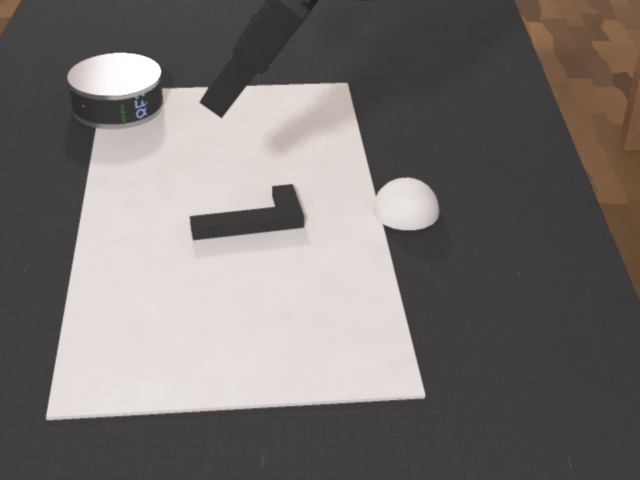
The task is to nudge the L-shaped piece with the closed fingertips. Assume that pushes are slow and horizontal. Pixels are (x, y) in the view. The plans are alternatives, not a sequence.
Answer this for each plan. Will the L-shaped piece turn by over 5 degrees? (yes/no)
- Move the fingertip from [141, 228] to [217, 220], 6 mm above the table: no
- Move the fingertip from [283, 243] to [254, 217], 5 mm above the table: no
